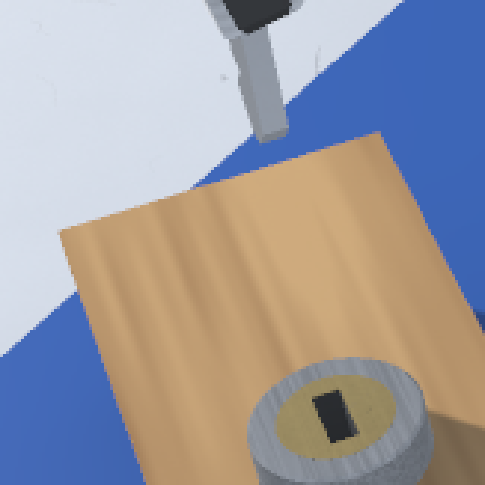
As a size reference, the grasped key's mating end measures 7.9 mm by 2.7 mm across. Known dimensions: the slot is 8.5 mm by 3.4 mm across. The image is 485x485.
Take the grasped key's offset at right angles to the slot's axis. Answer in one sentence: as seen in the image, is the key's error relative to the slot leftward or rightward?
Its error is rightward.
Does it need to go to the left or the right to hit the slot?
left
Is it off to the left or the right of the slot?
right
